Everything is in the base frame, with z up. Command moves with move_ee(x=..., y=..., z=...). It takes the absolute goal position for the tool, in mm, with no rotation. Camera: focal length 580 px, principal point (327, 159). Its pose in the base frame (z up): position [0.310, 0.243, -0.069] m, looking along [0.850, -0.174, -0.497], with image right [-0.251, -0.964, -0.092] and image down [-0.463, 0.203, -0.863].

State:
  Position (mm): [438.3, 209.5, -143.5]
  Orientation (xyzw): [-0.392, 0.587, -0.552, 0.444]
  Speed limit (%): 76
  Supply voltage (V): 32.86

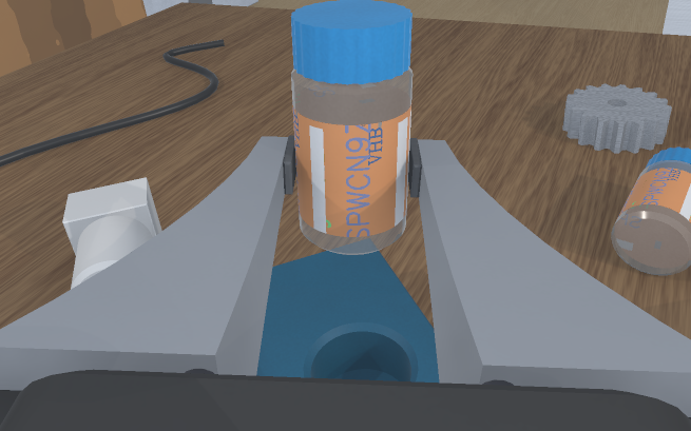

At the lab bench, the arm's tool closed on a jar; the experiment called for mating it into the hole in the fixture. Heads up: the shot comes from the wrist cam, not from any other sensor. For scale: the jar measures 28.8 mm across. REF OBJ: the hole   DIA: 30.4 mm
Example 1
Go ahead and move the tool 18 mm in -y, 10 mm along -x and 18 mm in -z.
move_ee(x=428.3, y=191.5, z=-161.5)
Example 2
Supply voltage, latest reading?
32.86 V
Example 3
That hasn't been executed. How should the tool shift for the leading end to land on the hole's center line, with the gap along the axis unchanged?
move_ee(x=431.0, y=212.6, z=-143.5)
